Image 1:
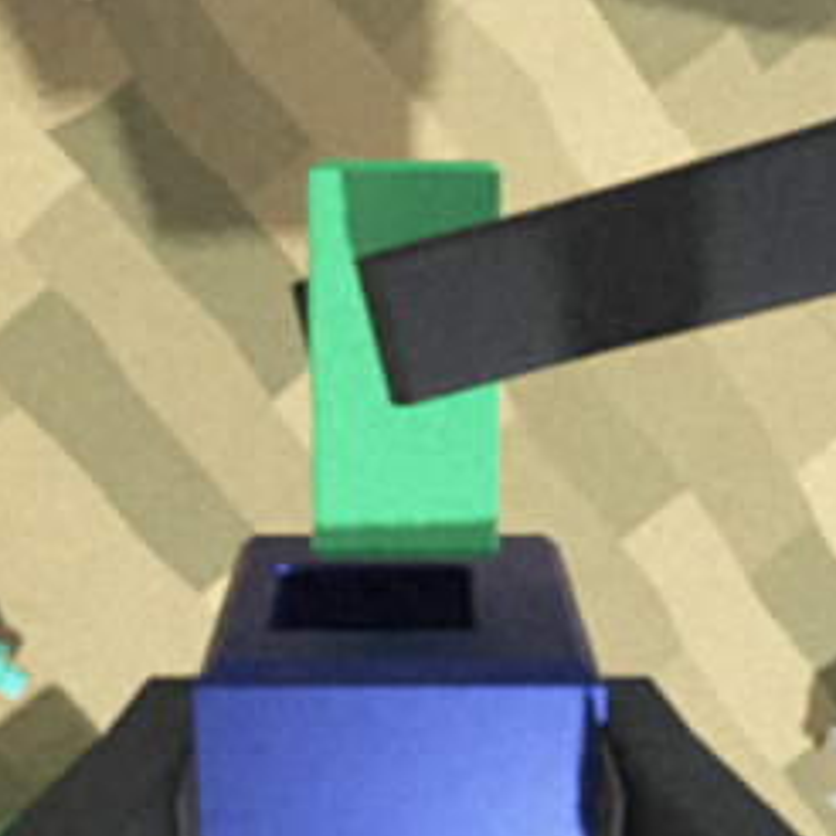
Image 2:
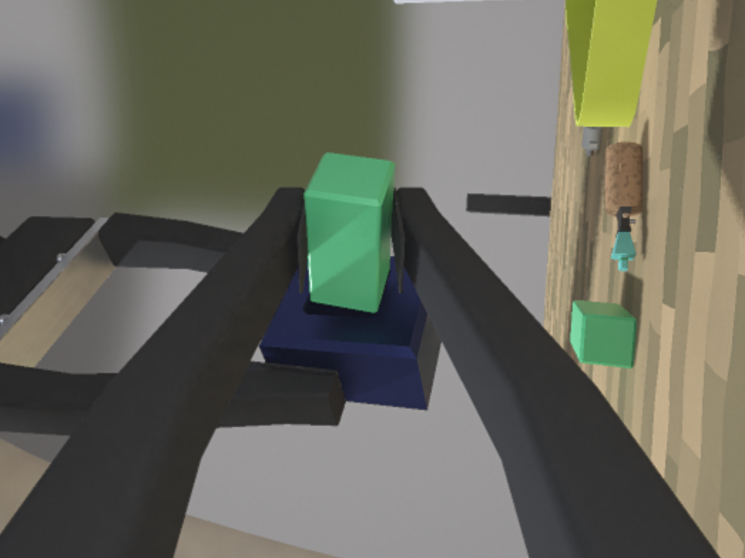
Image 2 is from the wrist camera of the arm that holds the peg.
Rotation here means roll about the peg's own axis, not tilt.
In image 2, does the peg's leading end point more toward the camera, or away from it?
Away
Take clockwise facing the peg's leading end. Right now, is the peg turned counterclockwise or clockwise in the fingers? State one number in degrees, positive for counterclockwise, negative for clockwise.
14
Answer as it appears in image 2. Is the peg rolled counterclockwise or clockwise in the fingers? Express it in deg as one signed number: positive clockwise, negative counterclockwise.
14
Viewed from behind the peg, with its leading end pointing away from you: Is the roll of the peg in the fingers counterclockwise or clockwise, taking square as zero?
Clockwise
